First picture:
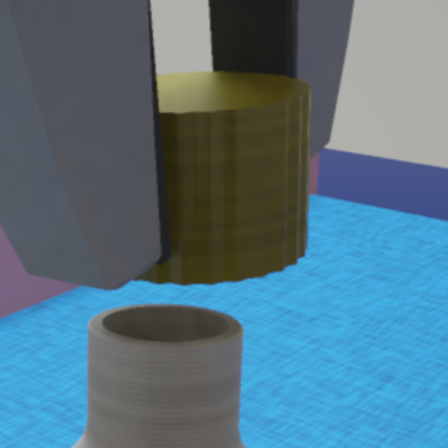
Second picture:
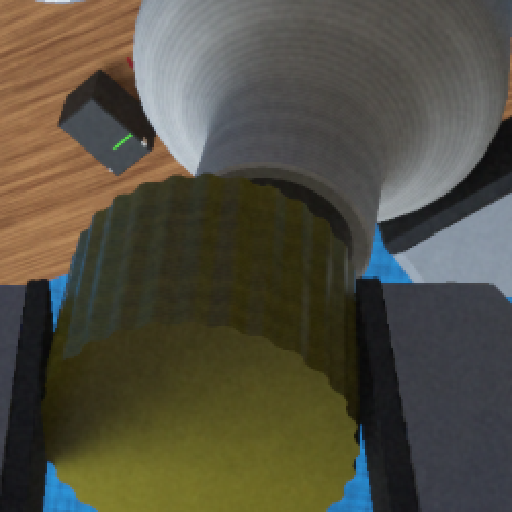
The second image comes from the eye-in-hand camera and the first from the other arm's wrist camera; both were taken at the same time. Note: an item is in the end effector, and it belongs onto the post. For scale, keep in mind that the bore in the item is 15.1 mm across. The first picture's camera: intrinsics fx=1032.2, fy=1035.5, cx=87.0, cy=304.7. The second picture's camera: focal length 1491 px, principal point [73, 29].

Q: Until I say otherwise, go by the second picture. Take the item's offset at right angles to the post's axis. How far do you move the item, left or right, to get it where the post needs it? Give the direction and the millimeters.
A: 3.4 mm right
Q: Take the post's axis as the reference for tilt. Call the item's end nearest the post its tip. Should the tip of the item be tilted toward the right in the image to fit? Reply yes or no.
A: yes
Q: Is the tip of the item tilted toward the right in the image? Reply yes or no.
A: no
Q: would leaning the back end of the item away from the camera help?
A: yes
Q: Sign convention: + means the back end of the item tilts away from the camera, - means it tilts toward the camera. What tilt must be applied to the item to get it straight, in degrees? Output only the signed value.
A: +2.2
